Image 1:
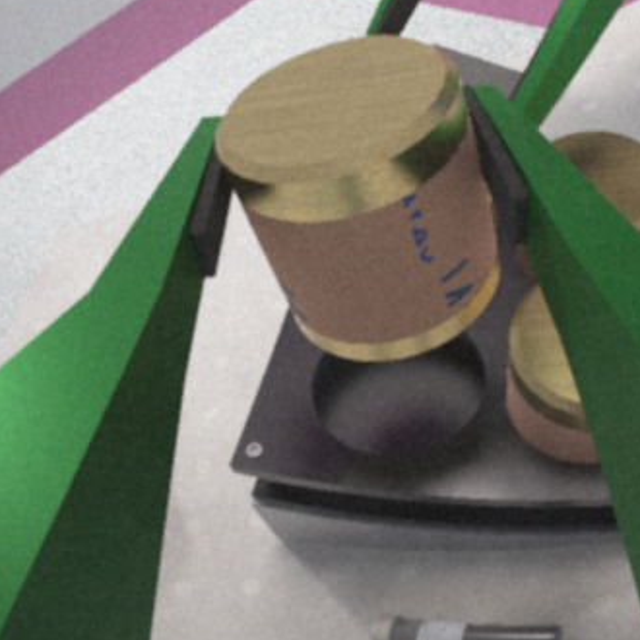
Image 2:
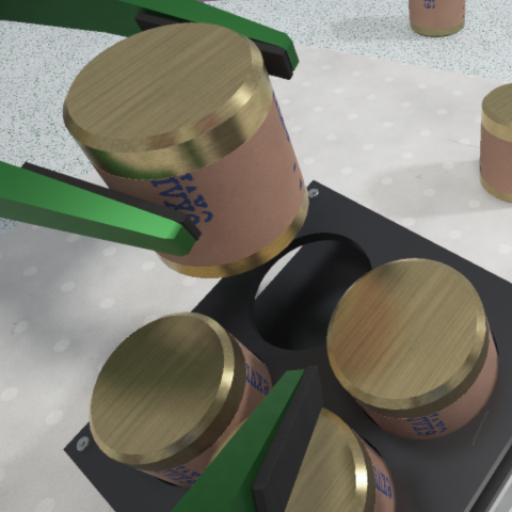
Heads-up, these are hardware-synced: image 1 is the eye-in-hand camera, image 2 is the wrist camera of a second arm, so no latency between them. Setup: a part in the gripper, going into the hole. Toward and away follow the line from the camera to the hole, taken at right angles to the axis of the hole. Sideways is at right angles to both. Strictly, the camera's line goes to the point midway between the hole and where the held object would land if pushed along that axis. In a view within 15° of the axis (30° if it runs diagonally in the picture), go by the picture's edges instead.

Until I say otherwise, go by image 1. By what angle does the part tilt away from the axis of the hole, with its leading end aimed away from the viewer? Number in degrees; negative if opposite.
-6
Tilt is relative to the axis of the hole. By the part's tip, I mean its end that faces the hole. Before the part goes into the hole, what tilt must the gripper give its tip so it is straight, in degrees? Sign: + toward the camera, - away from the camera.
-6°
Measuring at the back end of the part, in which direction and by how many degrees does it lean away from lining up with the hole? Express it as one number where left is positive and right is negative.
+6°
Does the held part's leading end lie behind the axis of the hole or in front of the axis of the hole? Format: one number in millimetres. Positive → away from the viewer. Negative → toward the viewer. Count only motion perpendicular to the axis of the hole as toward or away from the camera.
-3.5
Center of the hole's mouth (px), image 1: [397, 380]
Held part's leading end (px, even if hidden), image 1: [396, 282]
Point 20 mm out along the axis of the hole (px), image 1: [390, 341]
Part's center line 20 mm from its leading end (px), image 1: [373, 215]
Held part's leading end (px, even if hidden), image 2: [232, 217]
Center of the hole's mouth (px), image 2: [309, 287]
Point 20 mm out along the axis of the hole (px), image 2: [286, 258]
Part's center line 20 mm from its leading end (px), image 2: [207, 167]
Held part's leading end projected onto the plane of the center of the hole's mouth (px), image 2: [296, 295]
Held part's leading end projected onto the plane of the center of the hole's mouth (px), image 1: [413, 388]
